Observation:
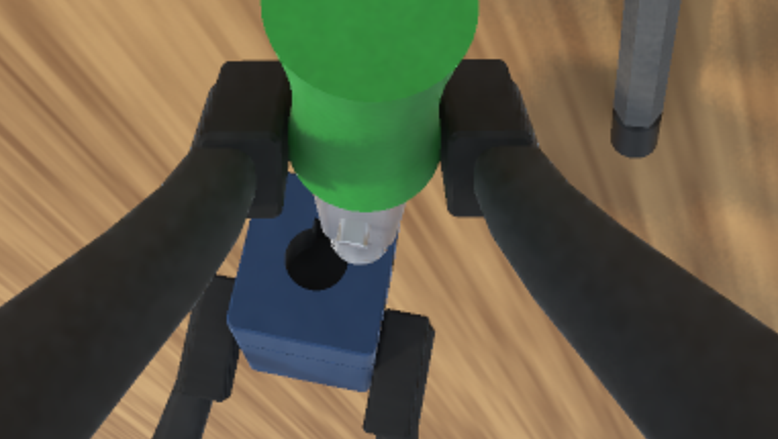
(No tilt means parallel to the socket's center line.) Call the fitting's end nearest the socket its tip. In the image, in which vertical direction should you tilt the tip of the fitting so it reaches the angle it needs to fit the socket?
Down
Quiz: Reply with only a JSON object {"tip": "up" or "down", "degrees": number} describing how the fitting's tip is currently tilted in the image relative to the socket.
{"tip": "up", "degrees": 2.9}
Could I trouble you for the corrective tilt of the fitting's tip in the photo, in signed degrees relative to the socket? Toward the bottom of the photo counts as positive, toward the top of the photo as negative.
+2.9°
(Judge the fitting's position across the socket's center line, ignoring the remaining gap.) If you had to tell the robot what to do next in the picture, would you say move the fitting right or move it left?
I'd say move it left.
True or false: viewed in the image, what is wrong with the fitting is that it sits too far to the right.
True
